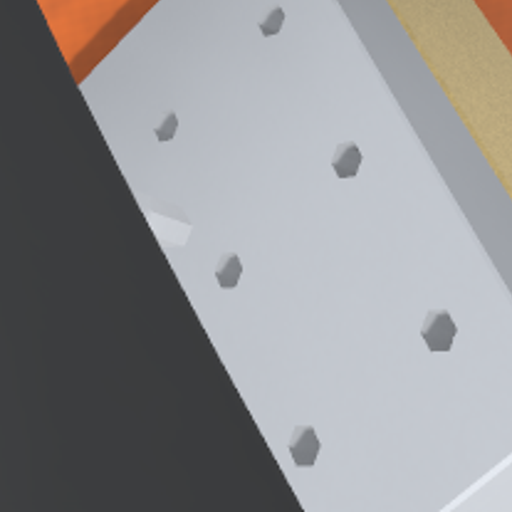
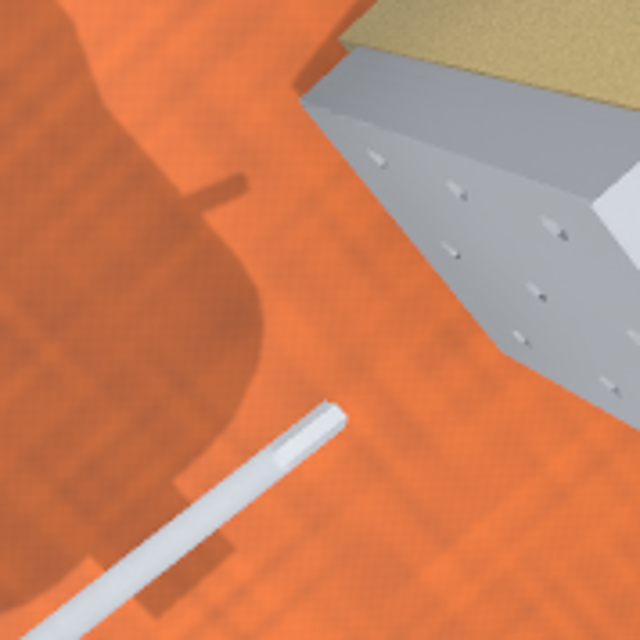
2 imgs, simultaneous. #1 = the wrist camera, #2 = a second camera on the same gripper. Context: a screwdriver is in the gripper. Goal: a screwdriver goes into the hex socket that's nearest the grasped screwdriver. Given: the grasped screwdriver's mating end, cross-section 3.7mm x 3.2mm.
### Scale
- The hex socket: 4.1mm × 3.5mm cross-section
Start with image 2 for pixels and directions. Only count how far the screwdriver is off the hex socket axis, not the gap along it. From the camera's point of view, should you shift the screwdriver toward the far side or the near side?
The near side
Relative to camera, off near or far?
Far
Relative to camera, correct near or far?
Near
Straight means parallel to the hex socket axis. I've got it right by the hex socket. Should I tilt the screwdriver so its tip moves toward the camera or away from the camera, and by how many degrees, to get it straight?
Tip toward the camera, 25°
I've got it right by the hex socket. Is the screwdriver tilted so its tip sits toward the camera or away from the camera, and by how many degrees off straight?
Tip away from the camera, 25°
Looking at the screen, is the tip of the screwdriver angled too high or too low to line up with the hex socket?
Too low
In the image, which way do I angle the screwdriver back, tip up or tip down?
Tip up
